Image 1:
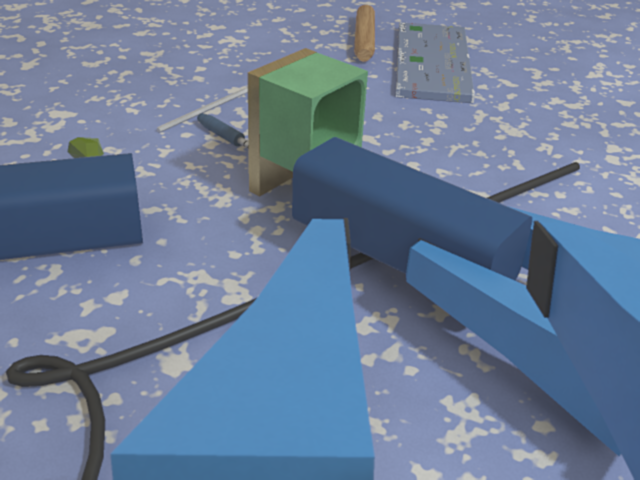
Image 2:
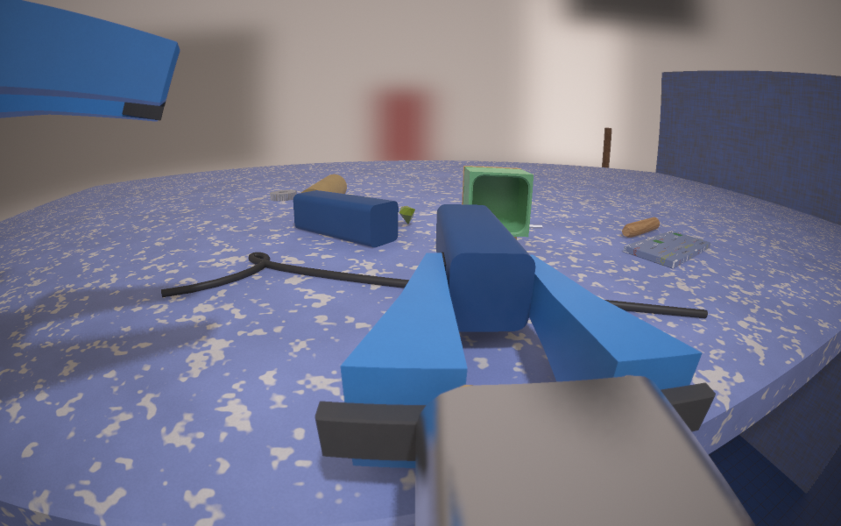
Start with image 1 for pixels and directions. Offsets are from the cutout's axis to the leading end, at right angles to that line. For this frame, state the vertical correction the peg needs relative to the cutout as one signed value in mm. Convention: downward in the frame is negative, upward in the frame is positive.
+25 mm
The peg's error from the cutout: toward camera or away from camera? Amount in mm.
Toward camera, 10 mm.
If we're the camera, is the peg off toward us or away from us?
toward us
